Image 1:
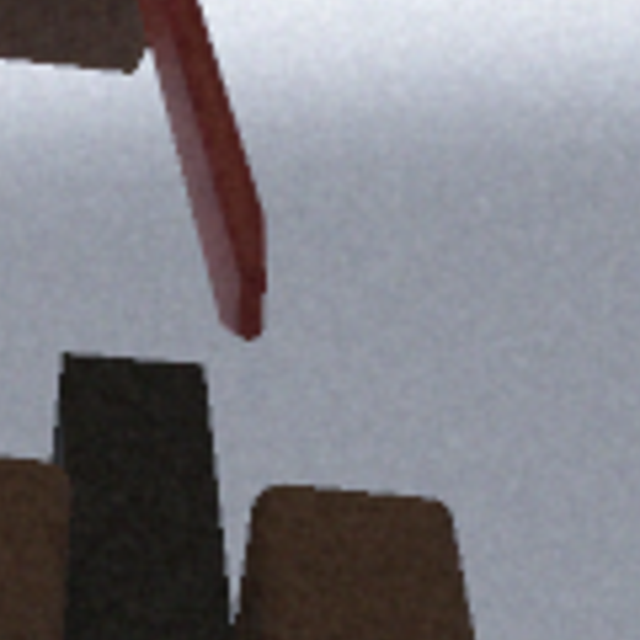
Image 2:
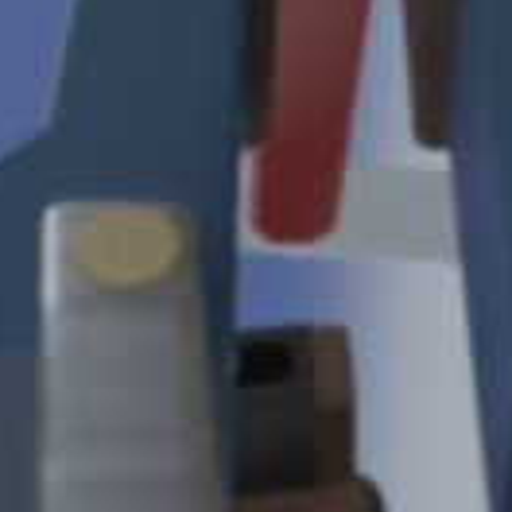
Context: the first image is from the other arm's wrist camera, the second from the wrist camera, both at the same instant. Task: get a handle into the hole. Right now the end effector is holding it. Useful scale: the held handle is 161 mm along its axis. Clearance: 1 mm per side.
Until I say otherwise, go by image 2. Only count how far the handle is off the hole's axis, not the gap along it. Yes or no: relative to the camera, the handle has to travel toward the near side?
Yes
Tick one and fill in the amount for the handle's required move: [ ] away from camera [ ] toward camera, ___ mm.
Toward camera, 8 mm
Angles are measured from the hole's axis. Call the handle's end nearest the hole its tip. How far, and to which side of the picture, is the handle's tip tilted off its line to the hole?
3.3° to the left
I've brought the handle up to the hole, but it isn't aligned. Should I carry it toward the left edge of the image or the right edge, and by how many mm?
The left edge, 6 mm
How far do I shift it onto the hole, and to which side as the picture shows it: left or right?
6 mm to the left
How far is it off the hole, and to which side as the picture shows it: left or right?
6 mm to the right
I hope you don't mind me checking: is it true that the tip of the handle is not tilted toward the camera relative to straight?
Yes
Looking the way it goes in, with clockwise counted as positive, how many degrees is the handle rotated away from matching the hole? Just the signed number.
+5.2
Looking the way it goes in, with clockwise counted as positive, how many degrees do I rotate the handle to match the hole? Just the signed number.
-5.2
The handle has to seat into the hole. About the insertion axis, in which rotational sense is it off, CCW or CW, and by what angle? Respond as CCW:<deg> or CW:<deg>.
CW:5.2
